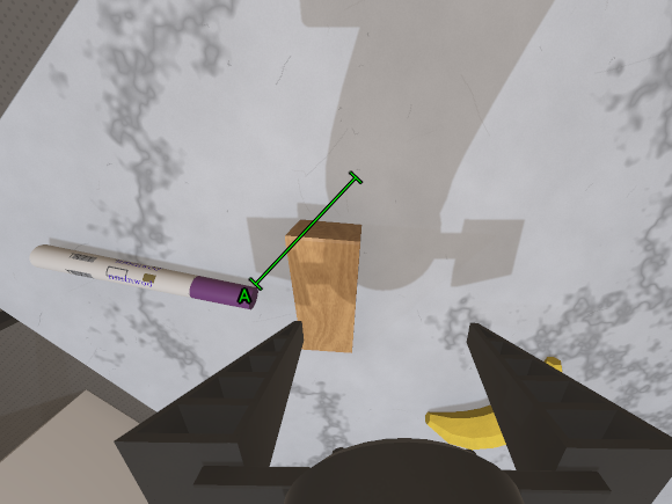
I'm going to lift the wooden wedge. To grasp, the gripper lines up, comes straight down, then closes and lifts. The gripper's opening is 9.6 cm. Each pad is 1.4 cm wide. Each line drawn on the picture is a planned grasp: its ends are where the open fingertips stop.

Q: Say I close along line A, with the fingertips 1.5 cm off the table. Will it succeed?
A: No.
